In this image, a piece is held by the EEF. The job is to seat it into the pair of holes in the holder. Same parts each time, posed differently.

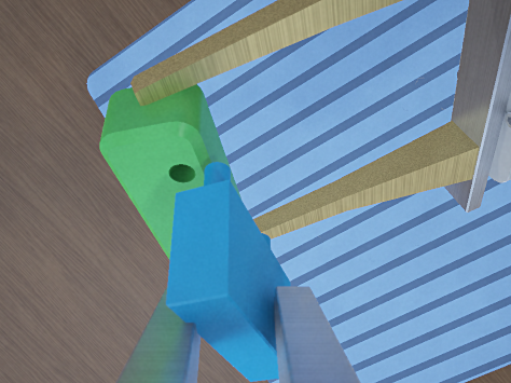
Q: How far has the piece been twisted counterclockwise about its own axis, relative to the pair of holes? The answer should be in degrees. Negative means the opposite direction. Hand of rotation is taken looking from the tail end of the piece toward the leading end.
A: 8
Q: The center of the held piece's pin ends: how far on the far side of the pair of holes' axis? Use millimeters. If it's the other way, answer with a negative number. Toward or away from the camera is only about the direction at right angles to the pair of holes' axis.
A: -4
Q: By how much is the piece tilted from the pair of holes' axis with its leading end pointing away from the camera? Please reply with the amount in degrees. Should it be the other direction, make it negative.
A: -1
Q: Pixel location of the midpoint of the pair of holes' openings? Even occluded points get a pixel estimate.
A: [200, 211]

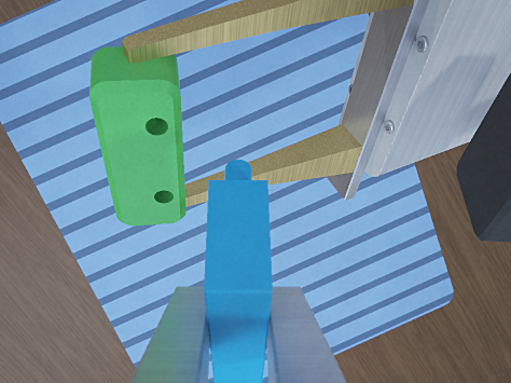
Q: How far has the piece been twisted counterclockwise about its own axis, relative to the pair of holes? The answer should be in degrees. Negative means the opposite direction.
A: 3
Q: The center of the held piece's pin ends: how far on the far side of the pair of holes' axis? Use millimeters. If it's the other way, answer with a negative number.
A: -11
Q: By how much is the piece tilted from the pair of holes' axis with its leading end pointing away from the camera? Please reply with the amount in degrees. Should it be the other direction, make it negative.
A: 1
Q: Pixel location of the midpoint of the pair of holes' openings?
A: [160, 164]

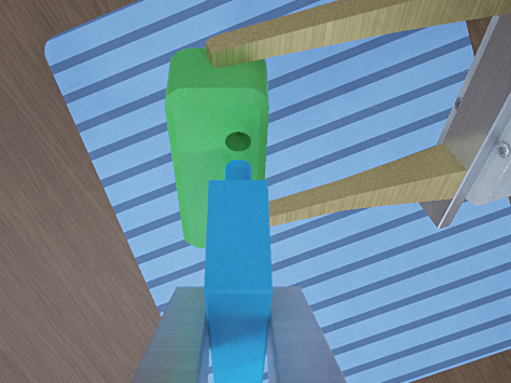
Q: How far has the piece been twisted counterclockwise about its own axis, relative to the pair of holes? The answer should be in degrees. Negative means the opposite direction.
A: 0
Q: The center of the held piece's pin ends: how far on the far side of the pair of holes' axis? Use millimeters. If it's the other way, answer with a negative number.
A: 0
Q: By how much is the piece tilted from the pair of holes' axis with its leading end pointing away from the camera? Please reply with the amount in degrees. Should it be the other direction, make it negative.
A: 0
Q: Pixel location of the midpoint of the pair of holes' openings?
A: [238, 184]

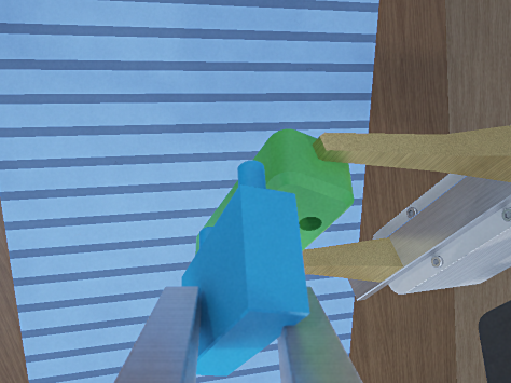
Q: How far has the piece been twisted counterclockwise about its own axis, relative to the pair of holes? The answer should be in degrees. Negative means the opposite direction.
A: 6
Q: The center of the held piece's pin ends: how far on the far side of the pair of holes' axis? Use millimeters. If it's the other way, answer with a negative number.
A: -24
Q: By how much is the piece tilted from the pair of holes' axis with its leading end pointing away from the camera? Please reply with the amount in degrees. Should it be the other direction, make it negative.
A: -6
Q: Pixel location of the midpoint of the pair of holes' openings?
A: [282, 251]

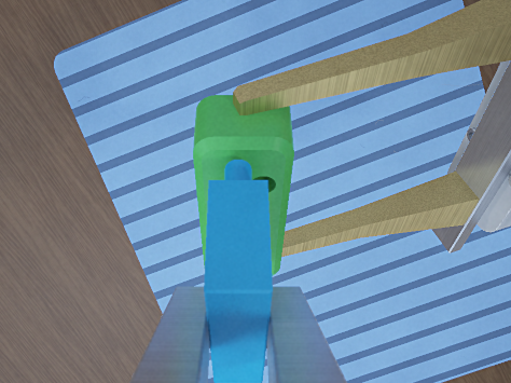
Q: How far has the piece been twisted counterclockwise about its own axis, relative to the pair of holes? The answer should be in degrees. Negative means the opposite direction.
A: 0
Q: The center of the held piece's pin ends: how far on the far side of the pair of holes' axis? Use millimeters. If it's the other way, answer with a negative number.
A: -8
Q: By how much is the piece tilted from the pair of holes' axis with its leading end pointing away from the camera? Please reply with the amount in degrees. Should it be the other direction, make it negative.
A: 0
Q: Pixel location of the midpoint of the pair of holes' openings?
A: [260, 222]

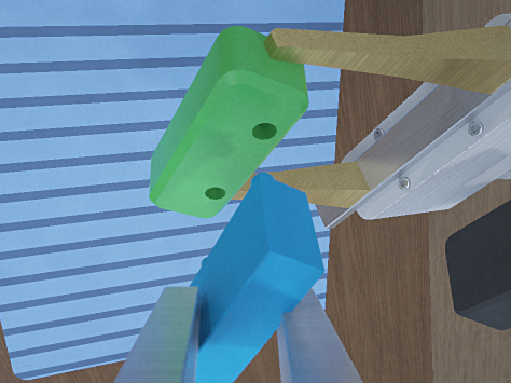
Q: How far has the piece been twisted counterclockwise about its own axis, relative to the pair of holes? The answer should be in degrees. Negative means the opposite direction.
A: -1
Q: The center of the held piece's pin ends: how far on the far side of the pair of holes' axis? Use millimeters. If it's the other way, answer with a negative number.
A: 2
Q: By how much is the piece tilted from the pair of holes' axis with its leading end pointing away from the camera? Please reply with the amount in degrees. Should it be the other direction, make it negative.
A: 21
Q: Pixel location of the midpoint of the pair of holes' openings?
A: [237, 165]

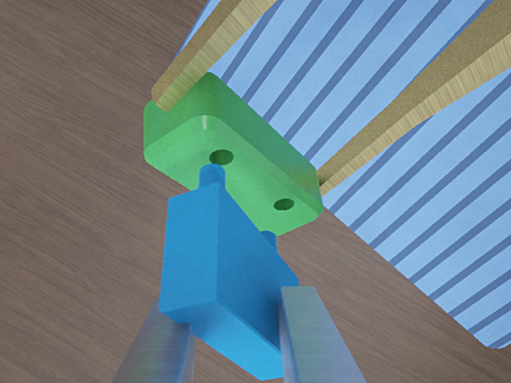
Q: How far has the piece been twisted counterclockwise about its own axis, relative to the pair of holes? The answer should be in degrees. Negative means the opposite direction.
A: -11
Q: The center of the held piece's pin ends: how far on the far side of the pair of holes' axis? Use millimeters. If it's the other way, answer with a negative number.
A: -7
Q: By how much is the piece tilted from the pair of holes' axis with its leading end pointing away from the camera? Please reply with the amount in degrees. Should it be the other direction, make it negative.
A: 4
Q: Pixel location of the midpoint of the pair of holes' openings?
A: [255, 183]
